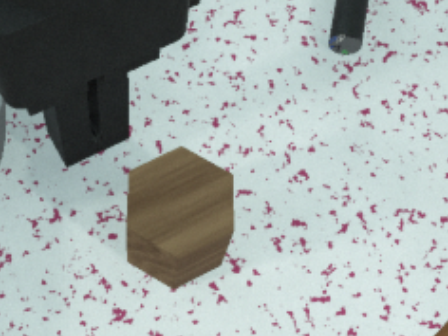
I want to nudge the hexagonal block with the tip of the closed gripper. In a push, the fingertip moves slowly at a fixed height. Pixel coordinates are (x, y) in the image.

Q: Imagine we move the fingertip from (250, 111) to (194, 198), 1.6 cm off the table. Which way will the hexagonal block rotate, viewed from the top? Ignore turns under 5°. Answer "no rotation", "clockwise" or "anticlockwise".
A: no rotation
